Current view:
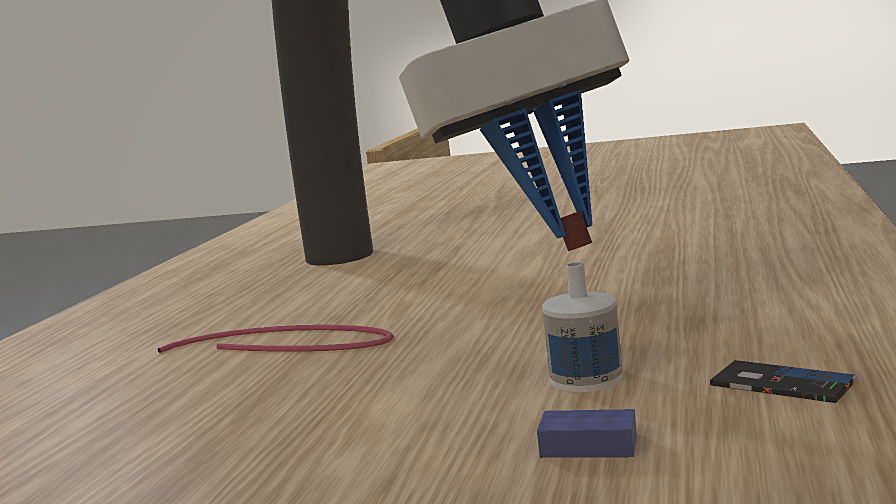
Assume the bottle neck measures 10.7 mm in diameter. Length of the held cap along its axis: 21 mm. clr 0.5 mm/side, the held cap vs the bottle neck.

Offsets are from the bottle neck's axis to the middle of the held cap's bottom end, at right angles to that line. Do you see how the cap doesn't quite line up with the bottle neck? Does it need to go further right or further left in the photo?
It needs to go further left.
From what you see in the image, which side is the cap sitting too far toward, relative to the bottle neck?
The right
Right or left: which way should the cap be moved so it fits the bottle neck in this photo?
left
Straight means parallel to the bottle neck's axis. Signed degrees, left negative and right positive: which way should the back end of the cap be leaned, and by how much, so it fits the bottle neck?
+15°
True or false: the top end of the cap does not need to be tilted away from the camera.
True
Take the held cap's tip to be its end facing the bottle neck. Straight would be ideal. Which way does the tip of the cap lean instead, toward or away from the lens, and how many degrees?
Toward the lens, 10°
